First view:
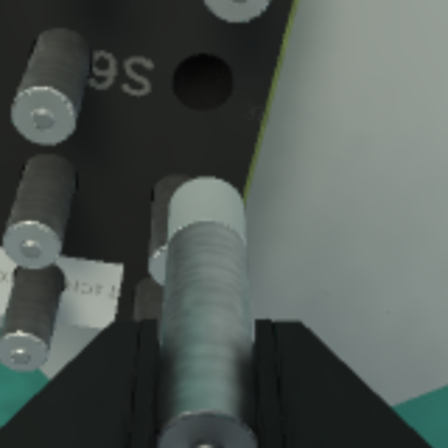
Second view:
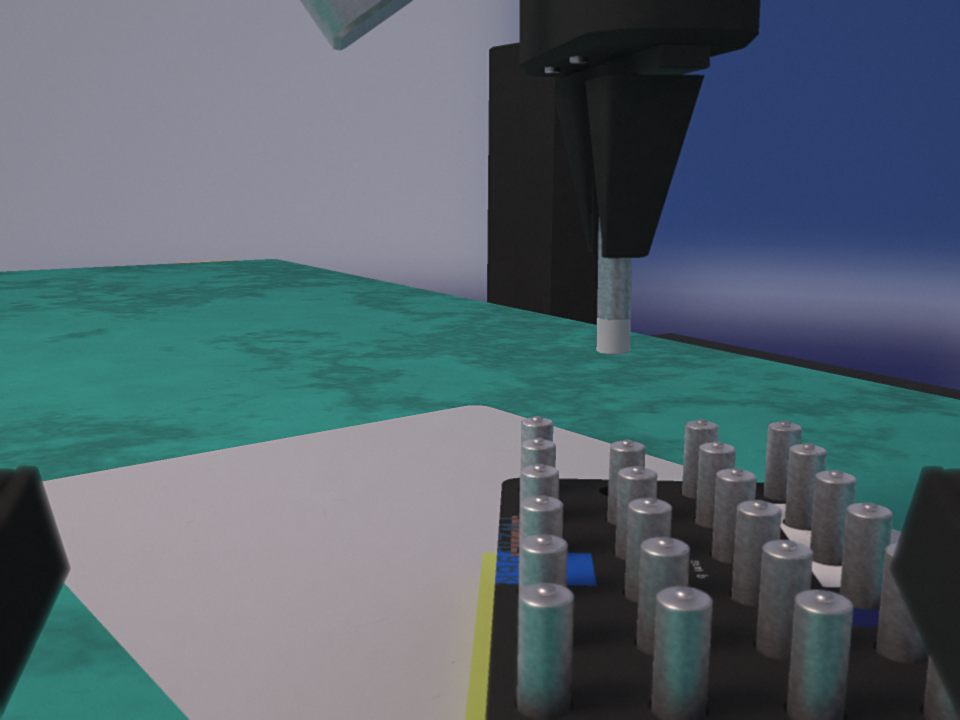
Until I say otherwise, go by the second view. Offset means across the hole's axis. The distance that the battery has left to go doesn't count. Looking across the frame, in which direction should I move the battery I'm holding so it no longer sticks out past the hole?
To the right.
